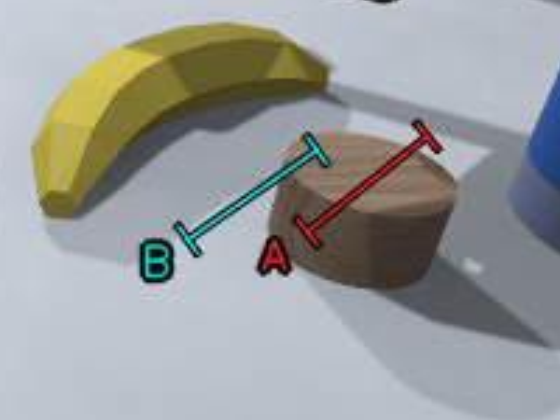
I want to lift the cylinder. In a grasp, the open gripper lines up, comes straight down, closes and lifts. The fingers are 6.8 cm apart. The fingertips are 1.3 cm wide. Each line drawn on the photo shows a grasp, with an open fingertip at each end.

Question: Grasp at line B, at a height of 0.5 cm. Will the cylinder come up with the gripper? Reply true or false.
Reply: false
